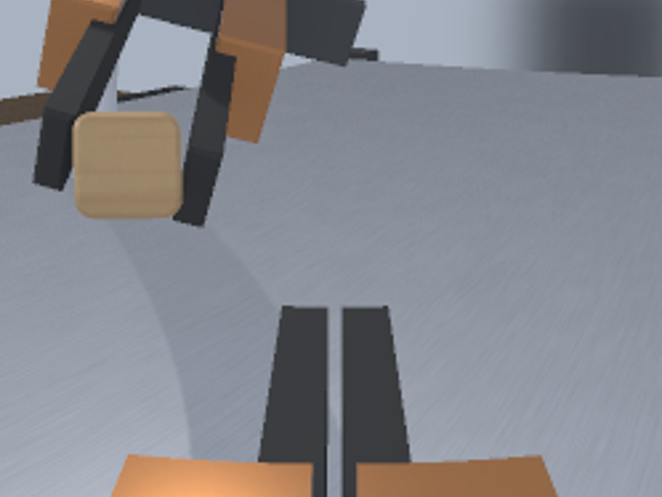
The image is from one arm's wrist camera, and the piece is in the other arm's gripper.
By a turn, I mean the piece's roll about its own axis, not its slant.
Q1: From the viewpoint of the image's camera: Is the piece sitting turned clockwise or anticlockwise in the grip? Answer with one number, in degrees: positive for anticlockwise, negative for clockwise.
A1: 15
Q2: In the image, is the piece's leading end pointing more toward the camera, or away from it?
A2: toward
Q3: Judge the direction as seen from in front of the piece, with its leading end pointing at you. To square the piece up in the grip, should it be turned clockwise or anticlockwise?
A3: clockwise
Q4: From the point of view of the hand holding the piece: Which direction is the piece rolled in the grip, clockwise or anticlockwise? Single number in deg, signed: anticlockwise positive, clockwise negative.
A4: -15
